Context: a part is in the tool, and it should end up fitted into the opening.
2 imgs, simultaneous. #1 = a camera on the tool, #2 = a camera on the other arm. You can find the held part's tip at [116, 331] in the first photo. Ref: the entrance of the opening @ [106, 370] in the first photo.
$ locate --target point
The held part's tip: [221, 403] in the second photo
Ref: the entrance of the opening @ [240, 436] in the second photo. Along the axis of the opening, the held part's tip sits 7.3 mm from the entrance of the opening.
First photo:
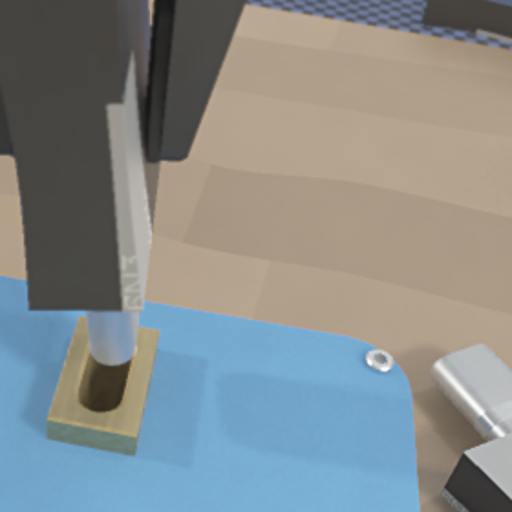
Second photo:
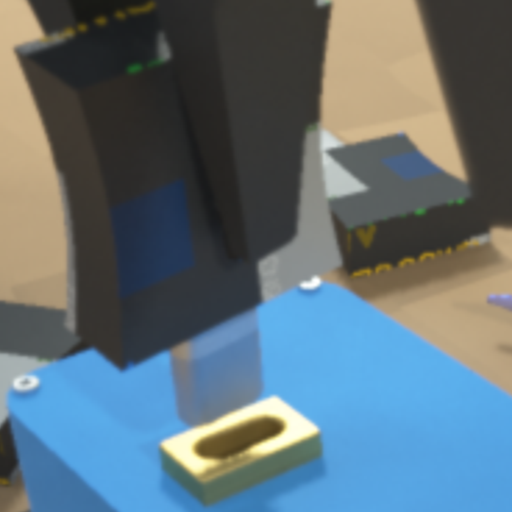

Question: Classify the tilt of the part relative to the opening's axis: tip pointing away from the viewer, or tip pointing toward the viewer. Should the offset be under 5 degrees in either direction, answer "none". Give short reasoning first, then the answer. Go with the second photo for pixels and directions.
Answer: Tip at [221, 403]
50 mm back along its center line: [193, 148]
If it were straight, that would be at [184, 125]
The difference has a component of 19.7 px toward the viewer
At about 2.65 px/mm, that's 19.7 / 2.65 = 7.4 mm
Its top leans asin(7.4 / 50) = 9° that way, so its tip points away from the viewer
=> away
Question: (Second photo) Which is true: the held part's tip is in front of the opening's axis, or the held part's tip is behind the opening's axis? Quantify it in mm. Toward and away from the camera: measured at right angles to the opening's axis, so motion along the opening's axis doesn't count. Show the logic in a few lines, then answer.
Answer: The second photo: tip at [221, 403], opening at [240, 436]
The first photo: tip at [116, 331], opening at [106, 370]
Let g be the gap along the axis, d the offset away from the second photo's camera, and s the offset to the right in the second photo
s ≈ -2.4 mm
In the second photo it looks 6.0 mm out along the axis: 0.83 g + 0.55 d = 6.0
In the first photo it looks 6.3 mm out along the axis: 0.65 g - 0.45 d - 0.62 s = 6.3
Solving: g = 7.3 mm, d = -0.1 mm
=> 0.1 mm in front
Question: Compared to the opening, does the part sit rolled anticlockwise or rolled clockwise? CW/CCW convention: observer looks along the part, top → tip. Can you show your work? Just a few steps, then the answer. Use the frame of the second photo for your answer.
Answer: Across its tip, its midline runs from [184, 423] to [257, 384]
Matched to the opening, that would run from [181, 421] to [259, 386]
So it's rolled about 5° anticlockwise
=> anticlockwise
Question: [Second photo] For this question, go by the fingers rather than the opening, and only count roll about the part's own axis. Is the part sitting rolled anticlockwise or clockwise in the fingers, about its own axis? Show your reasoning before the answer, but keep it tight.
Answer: Across its tip, its midline runs from [184, 423] to [257, 384]
Square in the fingers, that would run from [187, 425] to [254, 382]
So it's rolled about 7° clockwise
=> clockwise
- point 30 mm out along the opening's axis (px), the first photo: [115, 233]
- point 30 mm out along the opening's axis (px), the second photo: [220, 283]
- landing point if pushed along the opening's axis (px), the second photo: [226, 439]
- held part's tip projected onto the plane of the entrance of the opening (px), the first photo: [113, 361]
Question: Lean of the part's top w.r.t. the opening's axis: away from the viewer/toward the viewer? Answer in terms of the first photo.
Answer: away
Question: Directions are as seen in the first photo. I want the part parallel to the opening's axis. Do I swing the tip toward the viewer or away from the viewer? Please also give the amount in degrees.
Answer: 4 degrees away
